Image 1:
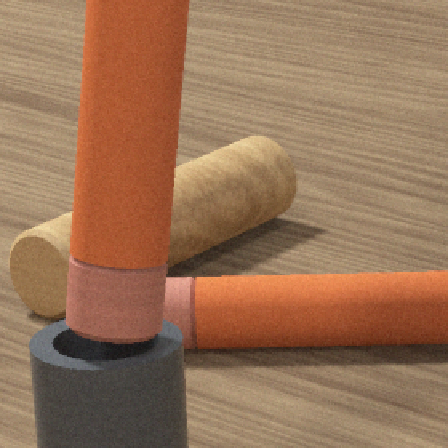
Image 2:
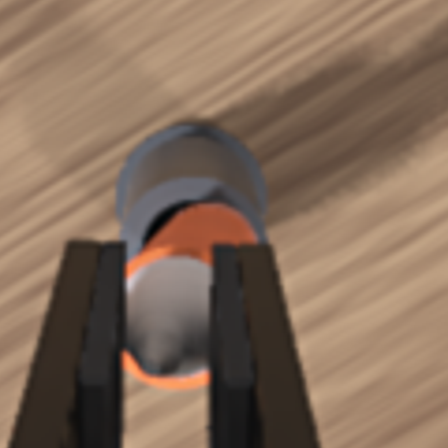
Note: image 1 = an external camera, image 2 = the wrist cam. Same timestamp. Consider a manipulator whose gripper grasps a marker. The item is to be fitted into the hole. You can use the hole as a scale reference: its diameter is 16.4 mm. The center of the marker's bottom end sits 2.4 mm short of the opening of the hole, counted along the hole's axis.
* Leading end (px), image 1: x=113, y=330
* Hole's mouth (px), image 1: x=106, y=340
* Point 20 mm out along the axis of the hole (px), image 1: x=97, y=214
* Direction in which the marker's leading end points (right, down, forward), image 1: [-0.08, 0.94, 0.33]
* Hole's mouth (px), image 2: x=193, y=250
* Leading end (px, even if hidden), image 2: x=210, y=249
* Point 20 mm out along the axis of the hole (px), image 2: x=194, y=282
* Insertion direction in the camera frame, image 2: [0.01, -0.18, 0.98]
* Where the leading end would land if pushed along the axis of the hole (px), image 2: x=210, y=246
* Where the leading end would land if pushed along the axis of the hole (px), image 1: x=114, y=345

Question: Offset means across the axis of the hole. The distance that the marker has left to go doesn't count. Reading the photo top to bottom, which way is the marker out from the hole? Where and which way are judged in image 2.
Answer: Toward the top

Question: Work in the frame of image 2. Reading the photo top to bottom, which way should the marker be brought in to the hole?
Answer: Toward the bottom

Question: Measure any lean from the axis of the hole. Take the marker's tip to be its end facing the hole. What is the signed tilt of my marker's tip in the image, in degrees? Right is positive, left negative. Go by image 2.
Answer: 3.6°

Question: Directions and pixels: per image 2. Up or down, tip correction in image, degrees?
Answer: Up 8.4°
